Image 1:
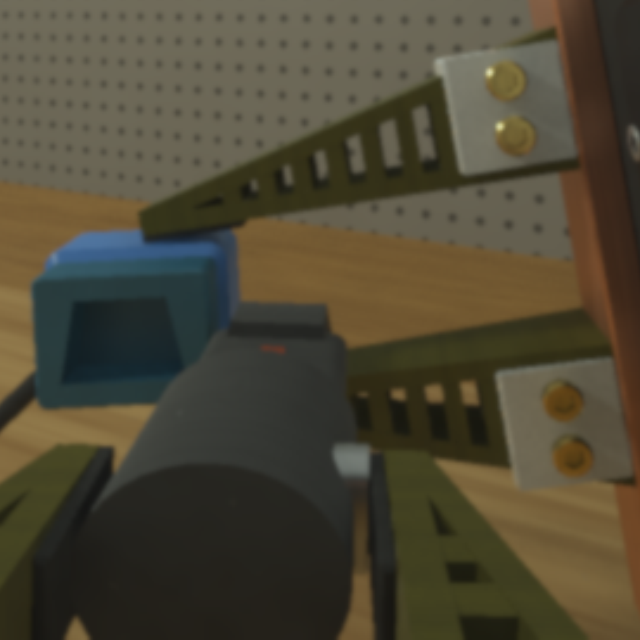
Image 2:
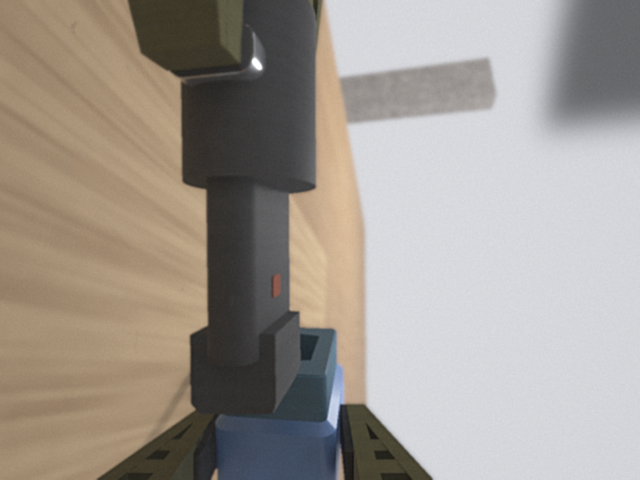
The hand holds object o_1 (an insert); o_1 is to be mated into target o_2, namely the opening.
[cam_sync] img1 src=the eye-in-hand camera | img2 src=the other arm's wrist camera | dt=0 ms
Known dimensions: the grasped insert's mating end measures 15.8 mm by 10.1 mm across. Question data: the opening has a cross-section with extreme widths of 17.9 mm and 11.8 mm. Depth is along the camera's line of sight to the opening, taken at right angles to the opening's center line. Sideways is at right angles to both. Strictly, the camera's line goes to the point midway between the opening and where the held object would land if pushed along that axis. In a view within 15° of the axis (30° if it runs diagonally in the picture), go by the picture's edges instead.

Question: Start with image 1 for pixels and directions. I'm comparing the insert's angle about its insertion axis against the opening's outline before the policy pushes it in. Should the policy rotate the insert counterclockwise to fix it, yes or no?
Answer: Yes.
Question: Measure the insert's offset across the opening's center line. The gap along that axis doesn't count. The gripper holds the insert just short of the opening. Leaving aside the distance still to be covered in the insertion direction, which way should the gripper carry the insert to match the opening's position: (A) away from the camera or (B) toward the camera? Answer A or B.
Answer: A
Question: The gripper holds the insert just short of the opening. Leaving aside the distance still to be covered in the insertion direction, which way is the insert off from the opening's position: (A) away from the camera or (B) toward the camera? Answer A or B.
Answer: B
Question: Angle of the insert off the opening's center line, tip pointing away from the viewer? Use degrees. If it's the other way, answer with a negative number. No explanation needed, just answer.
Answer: -1
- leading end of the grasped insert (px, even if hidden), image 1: [284, 334]
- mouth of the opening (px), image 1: [121, 340]
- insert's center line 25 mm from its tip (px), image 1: [259, 416]
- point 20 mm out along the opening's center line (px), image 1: [74, 401]
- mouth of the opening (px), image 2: [287, 345]
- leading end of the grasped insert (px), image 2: [255, 391]
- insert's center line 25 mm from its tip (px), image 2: [253, 213]
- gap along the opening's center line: 3 mm
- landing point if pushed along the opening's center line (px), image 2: [255, 408]
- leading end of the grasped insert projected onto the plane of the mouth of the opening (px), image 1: [285, 328]
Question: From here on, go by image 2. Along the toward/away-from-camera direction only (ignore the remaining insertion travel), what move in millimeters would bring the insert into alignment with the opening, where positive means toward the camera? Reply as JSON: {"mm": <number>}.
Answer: {"mm": -23}
